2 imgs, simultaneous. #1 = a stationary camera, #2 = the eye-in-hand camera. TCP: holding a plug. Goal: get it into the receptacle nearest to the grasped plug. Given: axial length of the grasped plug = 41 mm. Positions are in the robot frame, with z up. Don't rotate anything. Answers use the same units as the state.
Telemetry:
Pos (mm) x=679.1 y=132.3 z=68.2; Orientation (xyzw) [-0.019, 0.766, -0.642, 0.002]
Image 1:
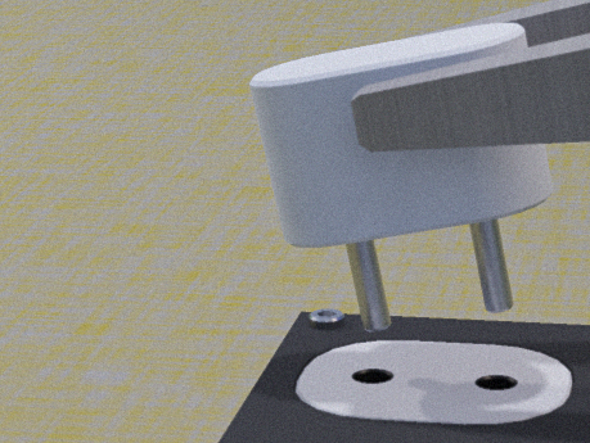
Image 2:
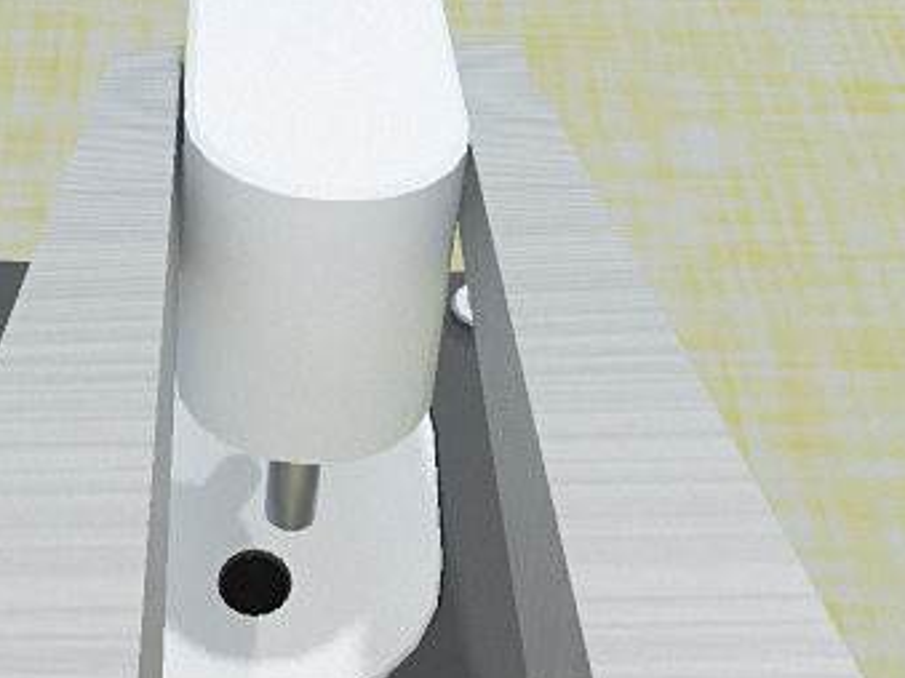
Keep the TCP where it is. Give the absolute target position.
x=679.1 y=132.3 z=68.2
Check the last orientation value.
[-0.019, 0.766, -0.642, 0.002]
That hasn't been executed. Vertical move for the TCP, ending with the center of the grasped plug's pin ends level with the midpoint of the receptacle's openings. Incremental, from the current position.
x=0.0 y=0.0 z=-8.9
